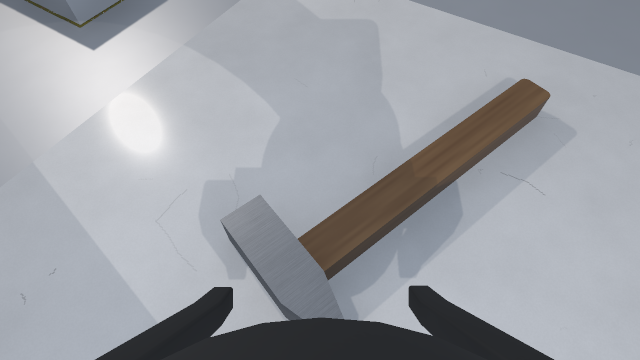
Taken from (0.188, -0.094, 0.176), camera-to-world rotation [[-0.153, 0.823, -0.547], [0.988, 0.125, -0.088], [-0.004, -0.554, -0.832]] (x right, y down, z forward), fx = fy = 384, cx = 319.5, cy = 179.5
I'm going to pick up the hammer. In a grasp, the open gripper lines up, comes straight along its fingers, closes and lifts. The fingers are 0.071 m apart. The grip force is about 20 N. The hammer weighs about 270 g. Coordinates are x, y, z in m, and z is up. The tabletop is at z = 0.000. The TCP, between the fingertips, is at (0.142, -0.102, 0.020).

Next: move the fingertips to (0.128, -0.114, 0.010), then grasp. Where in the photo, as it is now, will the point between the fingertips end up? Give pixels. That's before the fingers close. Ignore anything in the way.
(299, 268)

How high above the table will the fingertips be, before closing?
0.010 m

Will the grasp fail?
No

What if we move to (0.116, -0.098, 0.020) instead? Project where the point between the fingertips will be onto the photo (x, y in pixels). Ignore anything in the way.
(338, 239)

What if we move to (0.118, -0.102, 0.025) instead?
(329, 237)
